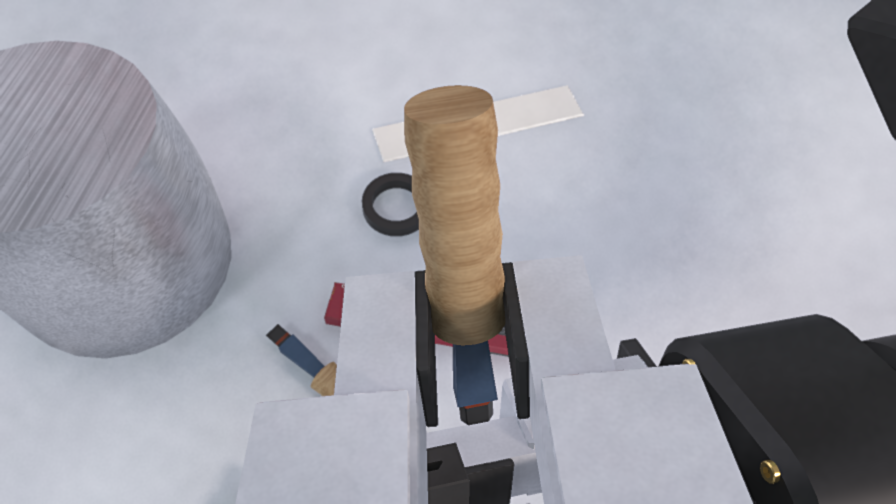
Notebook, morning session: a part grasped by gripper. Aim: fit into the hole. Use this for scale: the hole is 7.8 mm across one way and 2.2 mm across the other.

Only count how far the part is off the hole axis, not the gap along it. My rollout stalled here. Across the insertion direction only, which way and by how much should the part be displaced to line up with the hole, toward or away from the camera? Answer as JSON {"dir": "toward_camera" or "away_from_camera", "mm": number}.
{"dir": "toward_camera", "mm": 4}

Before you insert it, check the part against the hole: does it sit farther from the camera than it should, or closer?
Farther

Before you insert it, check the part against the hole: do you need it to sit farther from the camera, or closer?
Closer

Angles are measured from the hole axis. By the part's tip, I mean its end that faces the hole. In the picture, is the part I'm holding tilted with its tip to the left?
No

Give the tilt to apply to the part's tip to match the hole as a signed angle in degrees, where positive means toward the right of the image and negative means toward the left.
-5°

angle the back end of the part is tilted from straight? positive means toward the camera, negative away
+6°

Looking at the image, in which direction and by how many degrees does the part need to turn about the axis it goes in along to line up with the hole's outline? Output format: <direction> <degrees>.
counterclockwise 5

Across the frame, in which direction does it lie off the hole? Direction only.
right

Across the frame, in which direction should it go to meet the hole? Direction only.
left
